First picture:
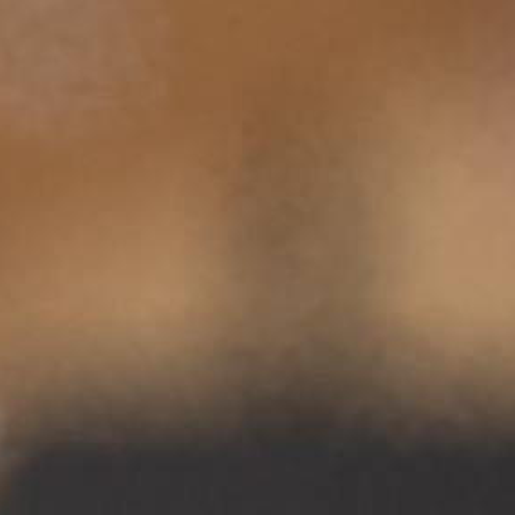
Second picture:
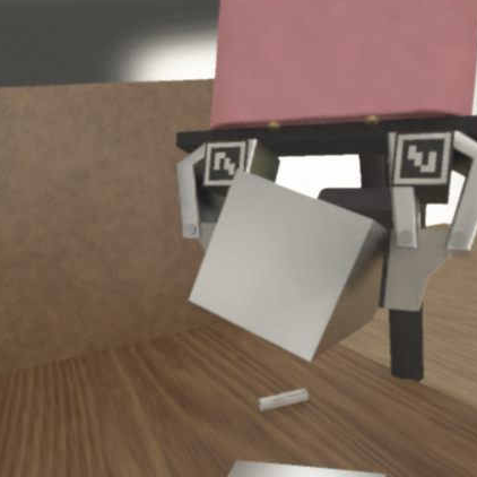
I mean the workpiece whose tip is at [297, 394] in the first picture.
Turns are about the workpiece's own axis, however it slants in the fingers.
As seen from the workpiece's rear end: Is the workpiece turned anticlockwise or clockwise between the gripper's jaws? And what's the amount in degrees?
anticlockwise, 19.2°

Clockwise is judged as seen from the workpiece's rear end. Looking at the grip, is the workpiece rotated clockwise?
no

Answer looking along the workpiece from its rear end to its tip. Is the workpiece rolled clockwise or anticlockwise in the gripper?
anticlockwise

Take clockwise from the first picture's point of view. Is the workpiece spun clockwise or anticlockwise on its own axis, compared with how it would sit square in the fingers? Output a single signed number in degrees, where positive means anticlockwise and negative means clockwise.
+19.2
